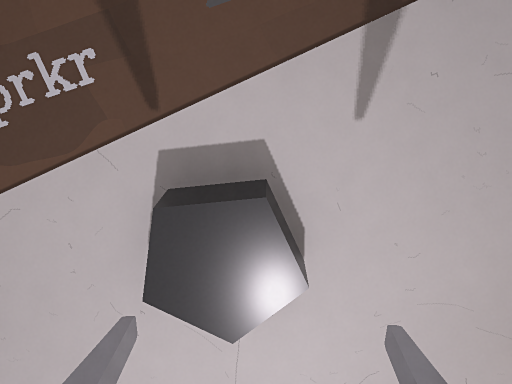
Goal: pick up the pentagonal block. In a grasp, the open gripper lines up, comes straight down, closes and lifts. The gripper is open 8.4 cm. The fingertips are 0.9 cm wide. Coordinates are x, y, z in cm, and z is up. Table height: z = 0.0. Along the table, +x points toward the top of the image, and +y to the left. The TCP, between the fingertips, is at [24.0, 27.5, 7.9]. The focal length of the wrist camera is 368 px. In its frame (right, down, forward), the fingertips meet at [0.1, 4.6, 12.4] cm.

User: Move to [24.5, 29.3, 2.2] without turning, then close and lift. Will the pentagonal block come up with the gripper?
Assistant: Yes.
